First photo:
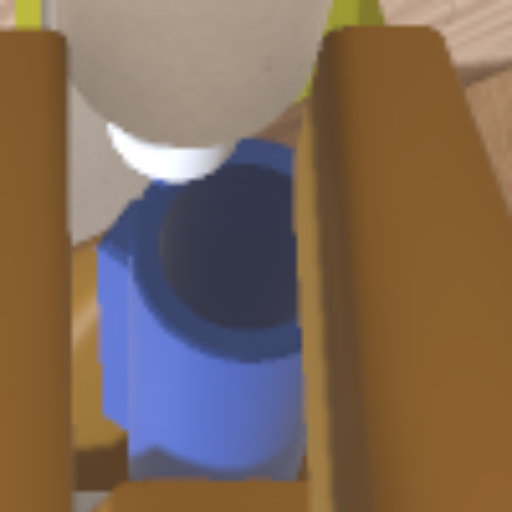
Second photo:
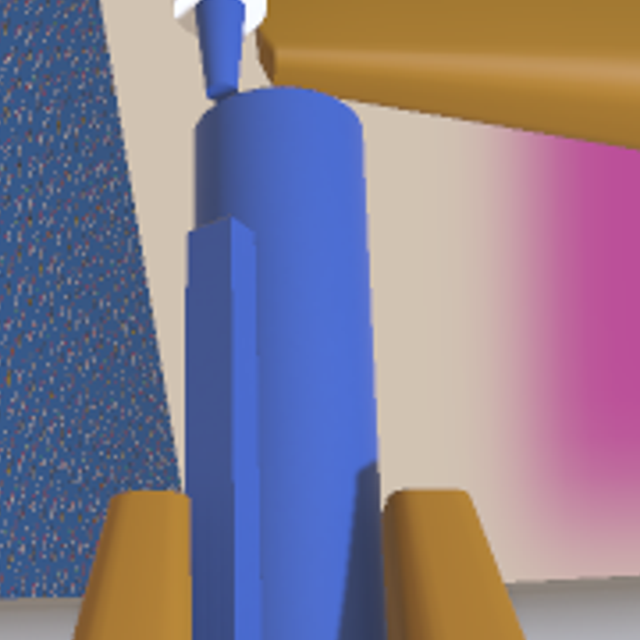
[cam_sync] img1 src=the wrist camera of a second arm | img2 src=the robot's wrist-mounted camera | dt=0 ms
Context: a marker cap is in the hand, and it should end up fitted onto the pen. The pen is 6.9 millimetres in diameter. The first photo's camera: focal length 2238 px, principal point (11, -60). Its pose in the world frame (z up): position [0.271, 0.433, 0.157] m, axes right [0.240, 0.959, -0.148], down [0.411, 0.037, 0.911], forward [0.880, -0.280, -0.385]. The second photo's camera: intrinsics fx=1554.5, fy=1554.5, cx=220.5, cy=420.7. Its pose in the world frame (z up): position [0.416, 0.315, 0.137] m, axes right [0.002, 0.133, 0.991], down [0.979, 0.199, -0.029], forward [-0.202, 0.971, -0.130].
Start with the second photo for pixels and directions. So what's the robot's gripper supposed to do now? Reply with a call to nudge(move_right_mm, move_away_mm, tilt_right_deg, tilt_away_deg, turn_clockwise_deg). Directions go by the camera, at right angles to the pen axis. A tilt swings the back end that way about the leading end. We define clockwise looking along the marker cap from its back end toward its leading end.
nudge(-3.7, -3.9, 1, -2, 0)
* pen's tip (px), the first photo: (168, 167)
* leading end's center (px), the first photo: (245, 245)
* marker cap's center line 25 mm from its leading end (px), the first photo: (225, 372)
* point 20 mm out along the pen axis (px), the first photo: (152, 286)
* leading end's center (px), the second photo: (278, 133)
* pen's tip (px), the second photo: (221, 93)
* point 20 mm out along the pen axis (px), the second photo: (227, 366)
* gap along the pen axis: 0.6 mm
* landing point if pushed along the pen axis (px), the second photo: (277, 126)
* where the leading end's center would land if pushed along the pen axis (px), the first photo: (246, 242)
